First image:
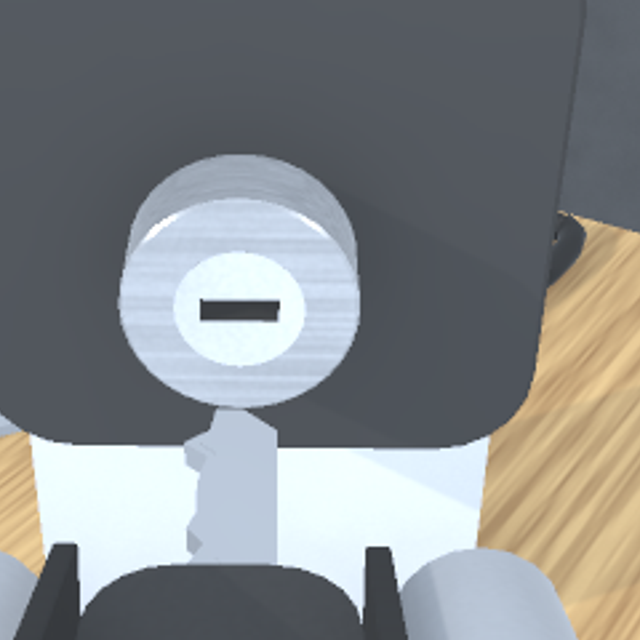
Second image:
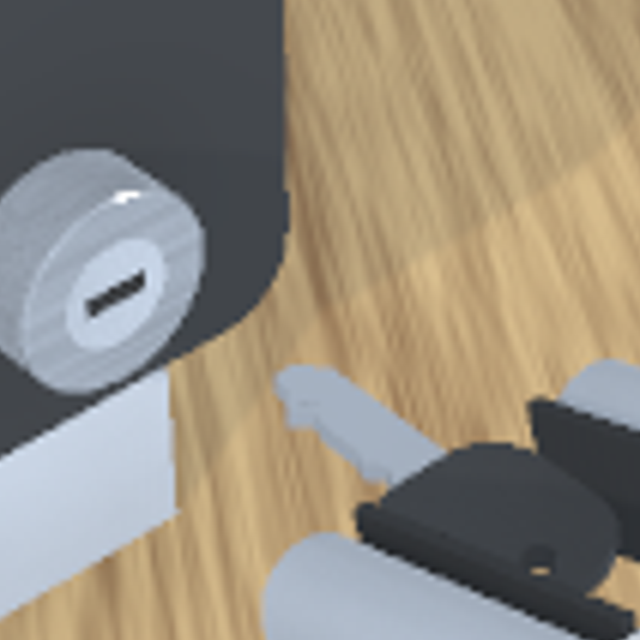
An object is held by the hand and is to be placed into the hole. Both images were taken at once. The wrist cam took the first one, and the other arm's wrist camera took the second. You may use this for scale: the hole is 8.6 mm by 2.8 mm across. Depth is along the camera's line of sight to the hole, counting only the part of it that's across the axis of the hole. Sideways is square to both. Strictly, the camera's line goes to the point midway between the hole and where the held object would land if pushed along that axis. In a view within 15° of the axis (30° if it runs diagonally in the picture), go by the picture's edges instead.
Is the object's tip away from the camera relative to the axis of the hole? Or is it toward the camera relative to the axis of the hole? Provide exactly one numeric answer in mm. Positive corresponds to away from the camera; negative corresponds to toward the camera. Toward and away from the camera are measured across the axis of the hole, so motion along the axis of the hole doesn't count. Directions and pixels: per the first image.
-5.9

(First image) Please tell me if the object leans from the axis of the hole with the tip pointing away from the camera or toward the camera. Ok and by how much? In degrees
toward, 1 degree

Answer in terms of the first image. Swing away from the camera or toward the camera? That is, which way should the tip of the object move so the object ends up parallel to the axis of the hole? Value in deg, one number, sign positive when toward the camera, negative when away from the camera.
-1

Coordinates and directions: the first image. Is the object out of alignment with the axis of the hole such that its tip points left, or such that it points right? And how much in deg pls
left, 1 degree
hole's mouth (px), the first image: (239, 310)
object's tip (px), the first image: (230, 420)
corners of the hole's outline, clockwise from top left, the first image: (199, 299), (279, 299), (279, 321), (199, 321)
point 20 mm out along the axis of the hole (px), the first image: (233, 416)
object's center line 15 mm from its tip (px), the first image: (225, 531)
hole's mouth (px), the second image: (116, 294)
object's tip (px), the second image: (282, 378)
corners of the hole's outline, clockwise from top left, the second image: (85, 301), (145, 269), (146, 287), (86, 320)
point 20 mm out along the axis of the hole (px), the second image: (228, 379)
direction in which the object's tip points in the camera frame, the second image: [-0.60, -0.54, 0.59]
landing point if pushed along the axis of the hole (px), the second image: (113, 253)
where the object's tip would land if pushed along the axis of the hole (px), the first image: (239, 262)
